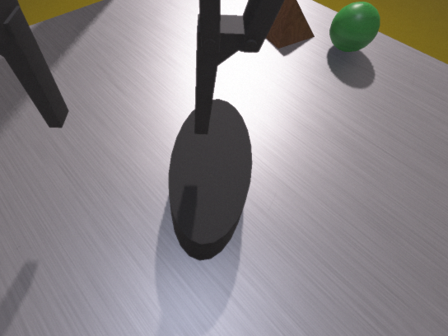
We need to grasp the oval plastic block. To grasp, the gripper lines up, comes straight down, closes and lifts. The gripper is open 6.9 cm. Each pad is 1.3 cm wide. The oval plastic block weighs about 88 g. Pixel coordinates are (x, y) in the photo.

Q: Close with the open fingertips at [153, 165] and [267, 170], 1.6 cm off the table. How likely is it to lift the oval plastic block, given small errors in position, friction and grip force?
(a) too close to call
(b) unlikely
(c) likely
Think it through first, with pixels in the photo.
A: Way in: clear.
The fingers overlap it by 0.9 cm from their tips.
Width at the pads: 4.7 cm
Once gripped, the pads press on it head-on.
Weight: about 88 g
Center of mass: [210, 171], 0.1 cm horizontally from the middle of where it's gripped
The pads can hold that.
Answer: c
